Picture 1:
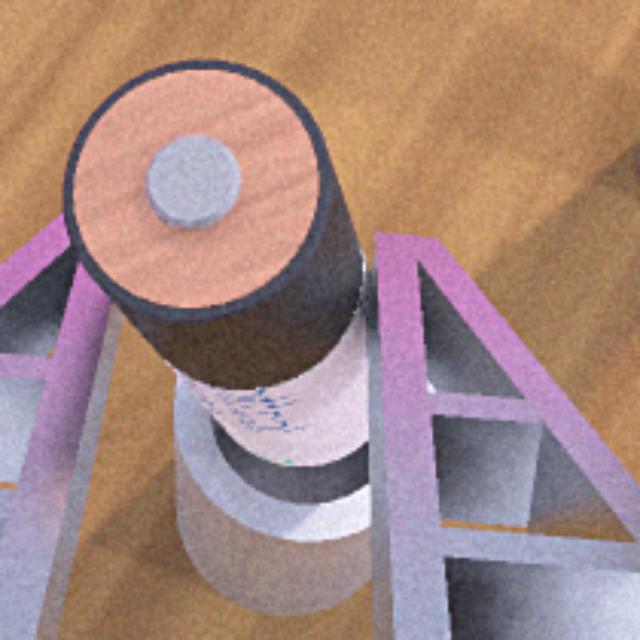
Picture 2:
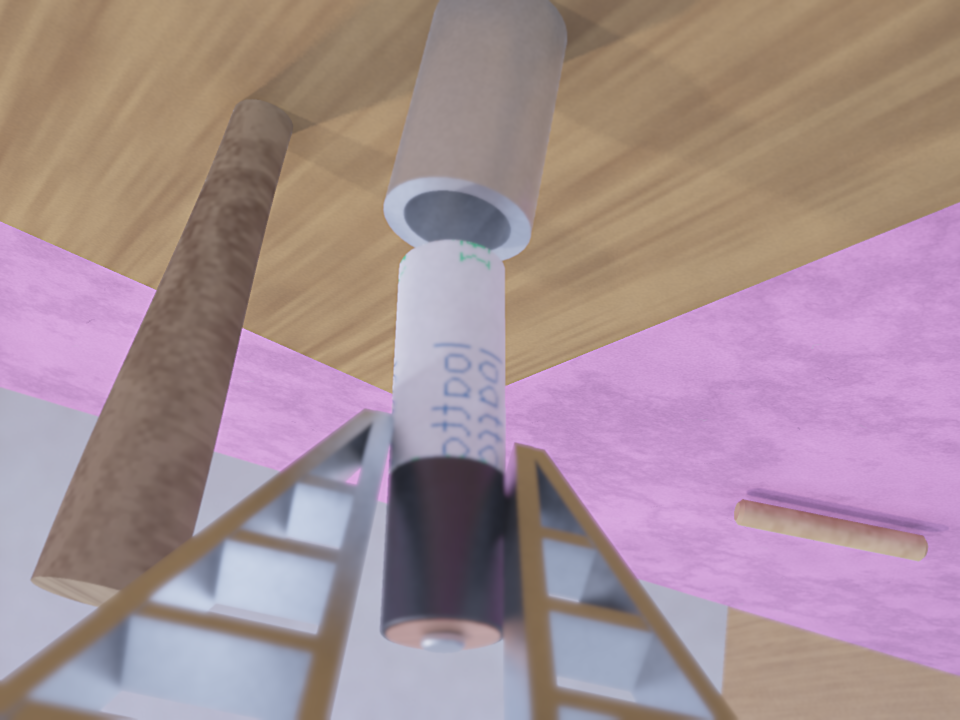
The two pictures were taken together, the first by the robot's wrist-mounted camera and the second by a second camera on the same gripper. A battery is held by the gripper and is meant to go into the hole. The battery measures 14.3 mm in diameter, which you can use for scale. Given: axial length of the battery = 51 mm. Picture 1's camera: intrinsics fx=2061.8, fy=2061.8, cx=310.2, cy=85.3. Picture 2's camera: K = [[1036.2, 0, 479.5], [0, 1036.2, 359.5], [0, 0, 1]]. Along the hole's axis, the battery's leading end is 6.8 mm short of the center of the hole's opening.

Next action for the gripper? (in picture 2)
Swing the battery's tail end 9° to the left and 5° away from the viewer, pivoting on its tip. Shift the battery 1 mm to the left and 1 mm toward the viewer. Then push it straight in.
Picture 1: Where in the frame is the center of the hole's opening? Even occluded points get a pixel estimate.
(307, 407)
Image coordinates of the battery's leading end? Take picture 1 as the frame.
(303, 371)
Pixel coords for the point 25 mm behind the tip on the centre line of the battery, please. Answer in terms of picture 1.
(258, 295)
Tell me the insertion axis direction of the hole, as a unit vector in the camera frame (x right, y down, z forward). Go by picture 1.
[-0.06, 0.40, 0.92]
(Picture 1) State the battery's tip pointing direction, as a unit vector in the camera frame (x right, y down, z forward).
[0.11, 0.32, 0.94]
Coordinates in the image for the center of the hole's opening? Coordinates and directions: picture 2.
(457, 222)
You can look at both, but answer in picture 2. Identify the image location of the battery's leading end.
(452, 268)
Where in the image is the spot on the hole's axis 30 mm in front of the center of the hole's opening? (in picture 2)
(412, 420)
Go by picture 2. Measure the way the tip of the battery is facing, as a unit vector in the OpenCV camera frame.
[0.01, -0.87, 0.49]
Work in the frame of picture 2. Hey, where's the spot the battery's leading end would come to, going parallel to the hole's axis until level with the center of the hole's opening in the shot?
(461, 227)
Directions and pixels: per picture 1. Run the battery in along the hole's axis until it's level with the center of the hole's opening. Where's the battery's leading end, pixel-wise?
(298, 395)
